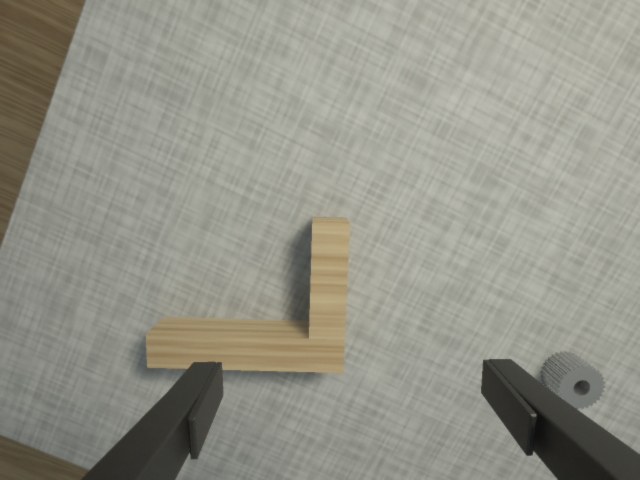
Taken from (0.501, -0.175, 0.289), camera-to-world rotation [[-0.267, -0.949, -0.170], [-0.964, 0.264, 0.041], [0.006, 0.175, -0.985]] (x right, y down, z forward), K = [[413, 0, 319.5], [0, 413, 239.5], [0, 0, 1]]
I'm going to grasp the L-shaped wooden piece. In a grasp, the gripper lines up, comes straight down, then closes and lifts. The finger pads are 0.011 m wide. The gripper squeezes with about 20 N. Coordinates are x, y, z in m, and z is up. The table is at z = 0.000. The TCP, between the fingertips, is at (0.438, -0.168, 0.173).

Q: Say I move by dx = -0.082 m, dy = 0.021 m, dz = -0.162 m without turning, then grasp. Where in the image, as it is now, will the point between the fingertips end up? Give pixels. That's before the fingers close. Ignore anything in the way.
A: (334, 373)

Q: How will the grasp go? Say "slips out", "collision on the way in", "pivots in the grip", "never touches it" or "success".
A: never touches it

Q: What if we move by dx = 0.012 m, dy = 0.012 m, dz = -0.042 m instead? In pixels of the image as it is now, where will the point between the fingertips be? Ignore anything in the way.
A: (306, 304)

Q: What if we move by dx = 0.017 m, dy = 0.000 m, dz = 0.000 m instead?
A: (337, 325)
